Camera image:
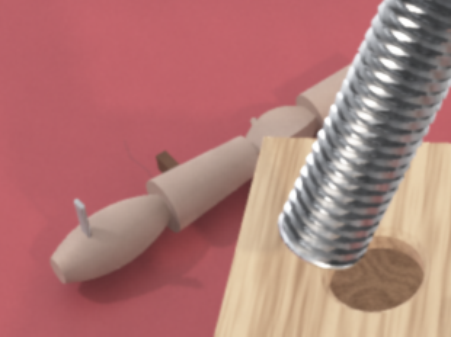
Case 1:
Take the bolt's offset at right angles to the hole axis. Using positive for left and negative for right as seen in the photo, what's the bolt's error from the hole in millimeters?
+8.8 mm

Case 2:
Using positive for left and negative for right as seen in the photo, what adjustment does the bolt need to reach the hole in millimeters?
-8.8 mm

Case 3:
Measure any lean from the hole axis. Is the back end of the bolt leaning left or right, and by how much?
Right, 26.2°

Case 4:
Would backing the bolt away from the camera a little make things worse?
No

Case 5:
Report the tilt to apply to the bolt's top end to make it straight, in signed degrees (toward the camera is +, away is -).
+5.5°

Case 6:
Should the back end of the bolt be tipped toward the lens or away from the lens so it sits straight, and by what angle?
Toward the lens, 5.5°

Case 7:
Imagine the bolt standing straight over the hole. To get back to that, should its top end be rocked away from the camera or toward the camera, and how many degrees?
Toward the camera, 5.5 degrees.
